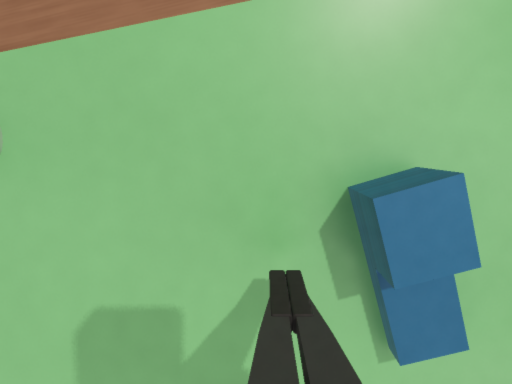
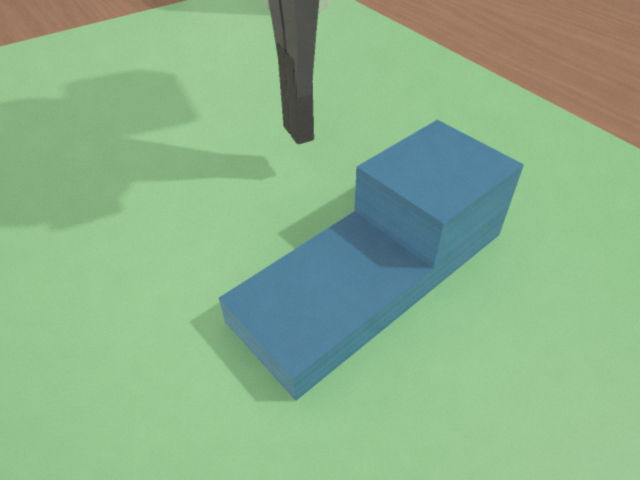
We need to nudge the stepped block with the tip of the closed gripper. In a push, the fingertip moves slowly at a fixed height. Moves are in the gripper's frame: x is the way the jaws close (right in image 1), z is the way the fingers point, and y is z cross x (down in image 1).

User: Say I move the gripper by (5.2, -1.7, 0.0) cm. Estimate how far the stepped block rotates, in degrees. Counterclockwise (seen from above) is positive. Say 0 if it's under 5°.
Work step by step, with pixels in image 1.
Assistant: The push goes from (285, 277) to (386, 246).
In image 1, it goes mostly right.
The center of mass is at (410, 253). Projected to the push's height, it's at (417, 258).
The push's line passes above the center of mass.
Pushing right, above the center of mass, turns it clockwise.
Answer: -13

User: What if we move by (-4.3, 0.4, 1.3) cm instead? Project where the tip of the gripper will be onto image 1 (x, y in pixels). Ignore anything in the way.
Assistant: (210, 273)
